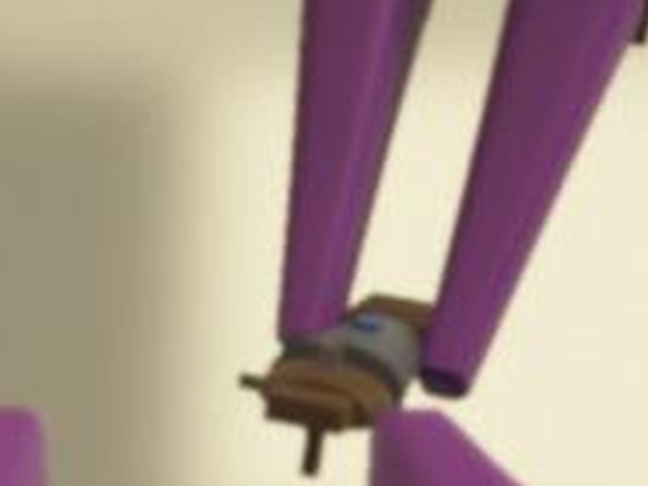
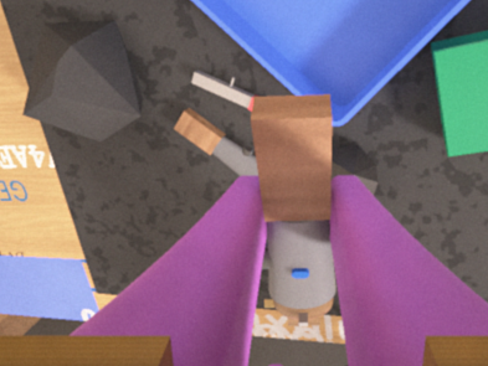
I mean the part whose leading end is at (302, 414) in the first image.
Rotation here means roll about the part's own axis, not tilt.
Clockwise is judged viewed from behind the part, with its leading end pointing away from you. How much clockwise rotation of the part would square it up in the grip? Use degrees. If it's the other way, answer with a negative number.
0
